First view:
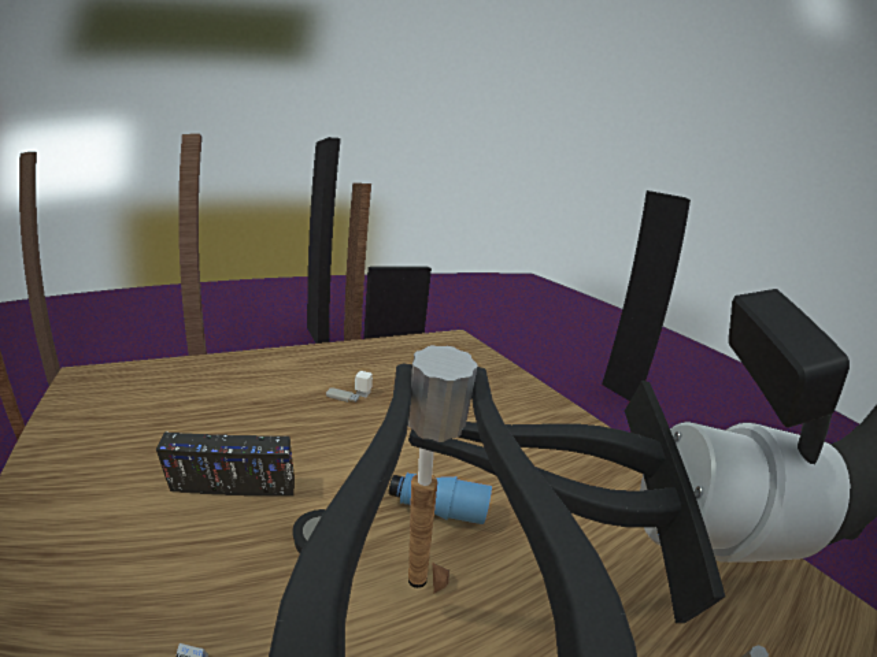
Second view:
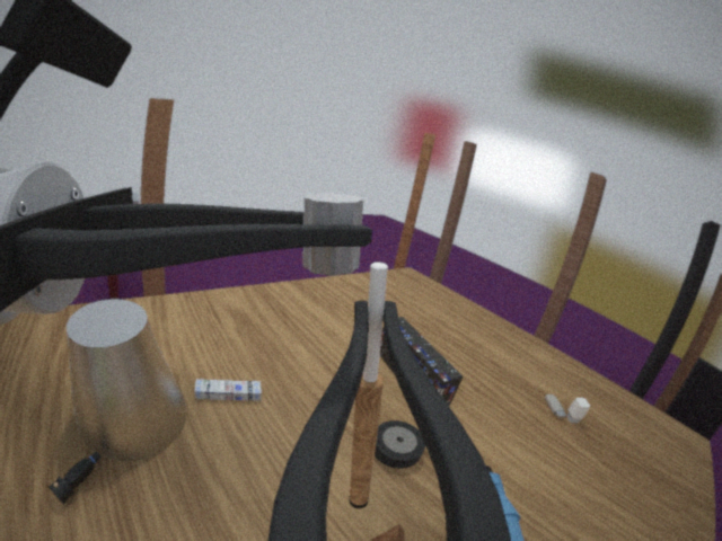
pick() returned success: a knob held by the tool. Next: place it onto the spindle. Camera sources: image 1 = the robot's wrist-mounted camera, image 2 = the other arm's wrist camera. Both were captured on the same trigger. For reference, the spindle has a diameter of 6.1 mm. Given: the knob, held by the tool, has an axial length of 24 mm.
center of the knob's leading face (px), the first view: x=436, y=422
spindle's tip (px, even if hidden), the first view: x=431, y=390
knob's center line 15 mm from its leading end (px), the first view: x=441, y=385
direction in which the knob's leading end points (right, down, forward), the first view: [-0.11, 0.88, 0.46]
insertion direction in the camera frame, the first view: [-0.07, 0.88, 0.47]
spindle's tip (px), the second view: x=379, y=264
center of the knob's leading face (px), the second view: x=331, y=265
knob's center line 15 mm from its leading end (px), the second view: x=332, y=223
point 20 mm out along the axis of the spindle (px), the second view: x=383, y=210
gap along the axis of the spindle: 0.5 mm
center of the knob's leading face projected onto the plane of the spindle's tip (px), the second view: x=330, y=267
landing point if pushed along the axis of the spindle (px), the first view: x=436, y=423
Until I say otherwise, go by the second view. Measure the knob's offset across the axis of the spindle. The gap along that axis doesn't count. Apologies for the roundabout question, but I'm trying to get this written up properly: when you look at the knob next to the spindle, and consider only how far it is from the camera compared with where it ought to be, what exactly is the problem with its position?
It's too close to the camera
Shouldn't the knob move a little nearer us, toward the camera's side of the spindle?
No
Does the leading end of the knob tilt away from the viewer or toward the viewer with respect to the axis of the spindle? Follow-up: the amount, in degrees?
2 degrees away
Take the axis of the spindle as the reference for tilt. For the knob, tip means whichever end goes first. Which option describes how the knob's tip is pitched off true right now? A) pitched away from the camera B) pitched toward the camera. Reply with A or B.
A
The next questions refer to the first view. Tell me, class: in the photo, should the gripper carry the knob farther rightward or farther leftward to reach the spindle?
It should carry it farther leftward.
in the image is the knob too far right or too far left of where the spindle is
too far right
